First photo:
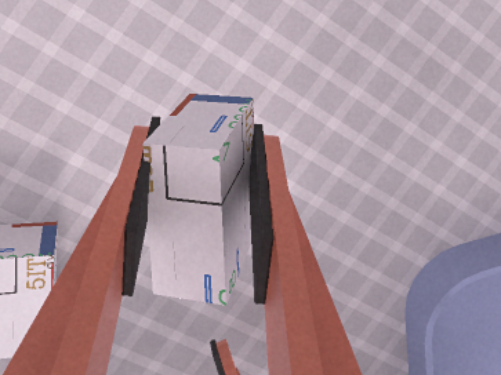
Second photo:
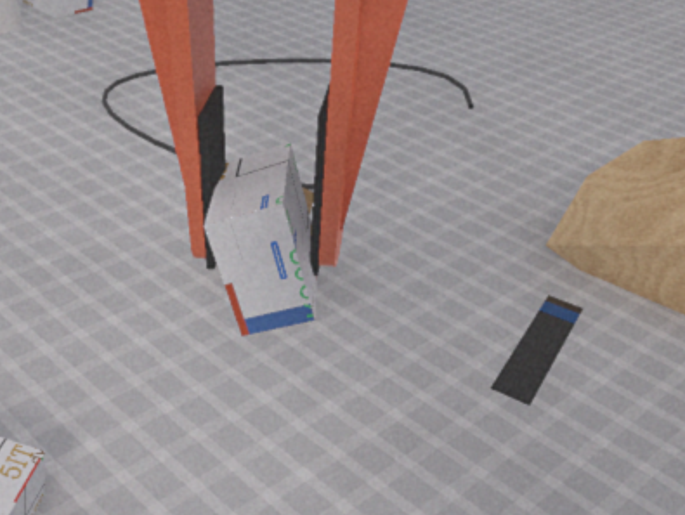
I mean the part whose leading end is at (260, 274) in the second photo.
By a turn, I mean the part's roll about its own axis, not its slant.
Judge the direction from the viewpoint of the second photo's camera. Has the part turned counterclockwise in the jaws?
yes
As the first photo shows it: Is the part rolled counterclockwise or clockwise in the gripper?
clockwise
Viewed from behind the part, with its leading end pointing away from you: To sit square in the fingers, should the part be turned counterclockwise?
yes
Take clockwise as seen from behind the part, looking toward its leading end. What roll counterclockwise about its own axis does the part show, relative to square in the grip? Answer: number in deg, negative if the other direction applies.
-17
